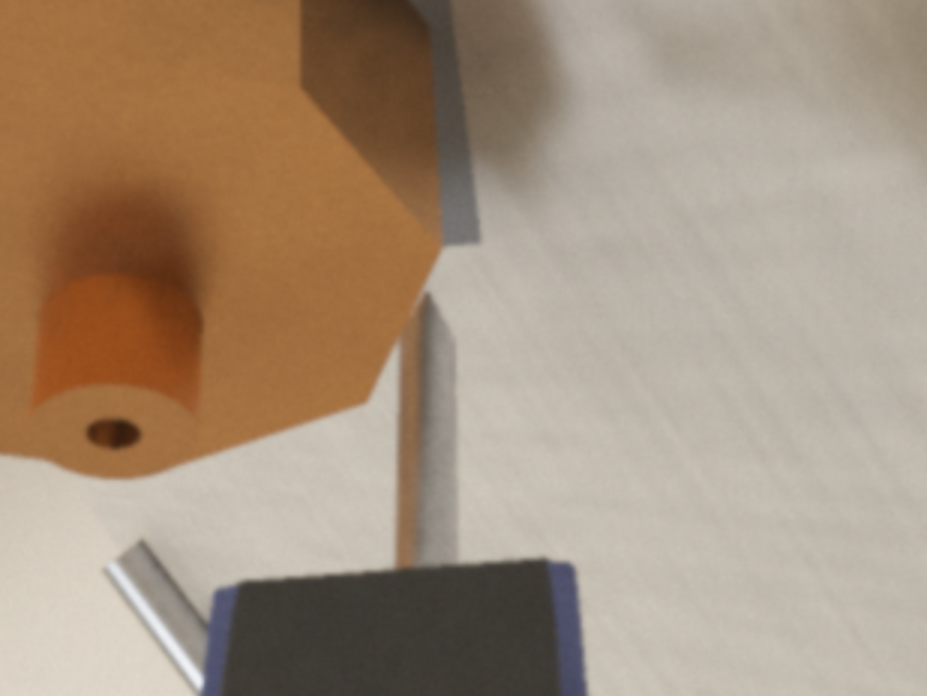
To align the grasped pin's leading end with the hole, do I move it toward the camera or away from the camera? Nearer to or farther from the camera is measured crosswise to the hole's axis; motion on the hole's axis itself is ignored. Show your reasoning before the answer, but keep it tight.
Tip at (427, 294), hole at (113, 433)
Gap along the axis ≈ 0.3 mm
Pushed straight in, it lands at (426, 292)
Its miss has a component of 144.0 px toward the camera
Scale that way ≈ 6.68 px/mm
Offset = 144.0 / 6.68 = 21.6 mm
Answer: away
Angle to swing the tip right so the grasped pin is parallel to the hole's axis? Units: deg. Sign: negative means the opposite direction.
-3
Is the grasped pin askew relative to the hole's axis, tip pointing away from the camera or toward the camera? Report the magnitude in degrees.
18° away
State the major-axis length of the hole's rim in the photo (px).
57
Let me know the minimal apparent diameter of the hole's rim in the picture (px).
31
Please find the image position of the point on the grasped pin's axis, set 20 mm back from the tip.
(426, 446)
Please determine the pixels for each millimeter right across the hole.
11.1
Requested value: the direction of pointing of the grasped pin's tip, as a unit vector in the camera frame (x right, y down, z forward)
[0.03, -0.49, 0.87]
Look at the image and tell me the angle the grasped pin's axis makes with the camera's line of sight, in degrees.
35
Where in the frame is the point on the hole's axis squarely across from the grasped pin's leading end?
(113, 436)
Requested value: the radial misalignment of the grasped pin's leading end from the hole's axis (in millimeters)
34.5
